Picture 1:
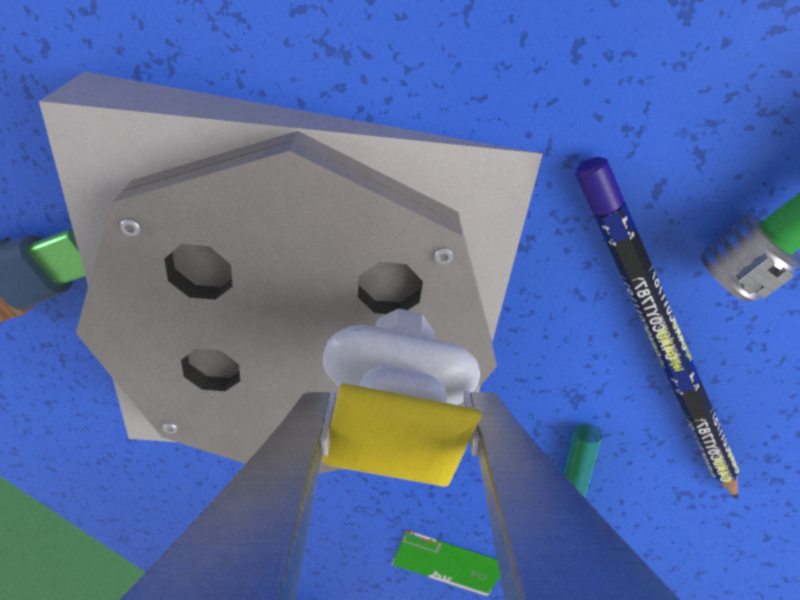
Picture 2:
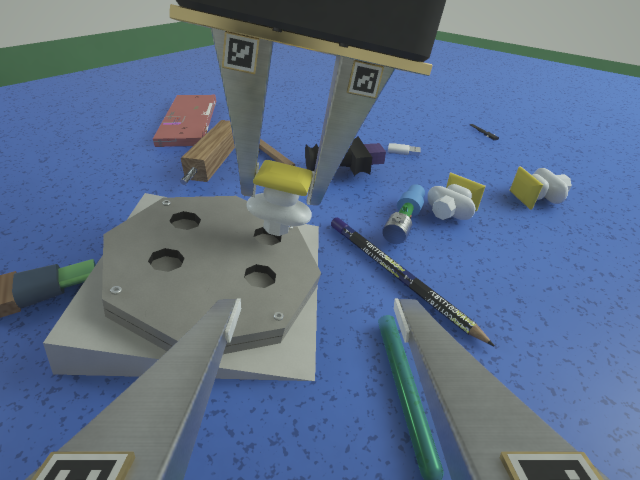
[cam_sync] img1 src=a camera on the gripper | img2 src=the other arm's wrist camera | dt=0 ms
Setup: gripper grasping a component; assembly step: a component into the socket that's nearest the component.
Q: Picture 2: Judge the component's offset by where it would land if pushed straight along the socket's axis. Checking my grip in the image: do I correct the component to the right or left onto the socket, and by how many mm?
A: Left, 4.7 mm
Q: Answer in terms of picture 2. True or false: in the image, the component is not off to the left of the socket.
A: True
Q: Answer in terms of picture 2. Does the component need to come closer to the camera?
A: No.
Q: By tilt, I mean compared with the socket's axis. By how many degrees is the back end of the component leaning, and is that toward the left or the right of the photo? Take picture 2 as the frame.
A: 2°, toward the left.
